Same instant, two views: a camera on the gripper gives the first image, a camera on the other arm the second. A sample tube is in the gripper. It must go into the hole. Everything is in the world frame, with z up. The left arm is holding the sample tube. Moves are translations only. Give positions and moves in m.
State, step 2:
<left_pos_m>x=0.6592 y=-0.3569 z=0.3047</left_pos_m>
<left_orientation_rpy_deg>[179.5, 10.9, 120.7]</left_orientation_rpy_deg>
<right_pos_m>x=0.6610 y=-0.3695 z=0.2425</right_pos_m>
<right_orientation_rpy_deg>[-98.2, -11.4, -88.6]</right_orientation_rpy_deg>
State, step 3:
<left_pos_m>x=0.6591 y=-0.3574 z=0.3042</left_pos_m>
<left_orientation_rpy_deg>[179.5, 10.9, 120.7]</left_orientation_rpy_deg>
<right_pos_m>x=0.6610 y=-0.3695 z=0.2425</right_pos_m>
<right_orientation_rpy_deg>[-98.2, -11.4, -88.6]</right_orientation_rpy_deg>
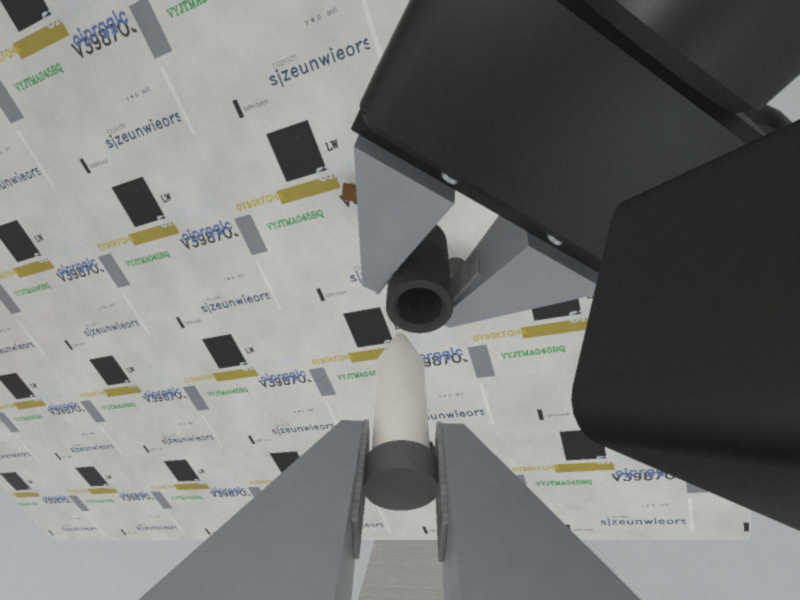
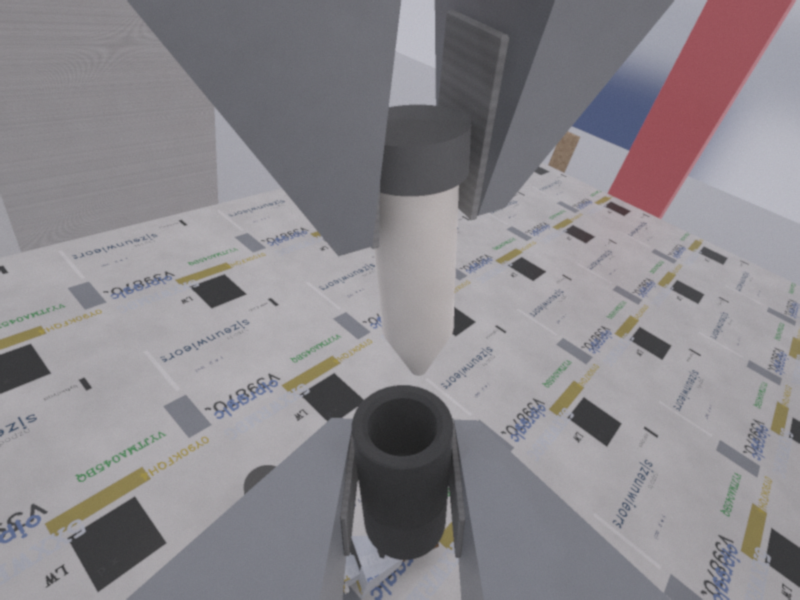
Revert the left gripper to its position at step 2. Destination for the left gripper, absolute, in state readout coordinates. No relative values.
x=0.6592 y=-0.3569 z=0.3047
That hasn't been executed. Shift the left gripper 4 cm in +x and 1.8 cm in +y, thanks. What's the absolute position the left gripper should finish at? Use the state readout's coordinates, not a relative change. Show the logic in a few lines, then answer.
Now at x=0.6591 y=-0.3574 z=0.3042
Move by x=0.0400 y=0.0180 z=0.0000
x: 0.6591 + 0.0400 = 0.6991
y: -0.3574 + 0.0180 = -0.3394
z: 0.3042 + 0.0000 = 0.3042
Answer: x=0.6991 y=-0.3394 z=0.3042
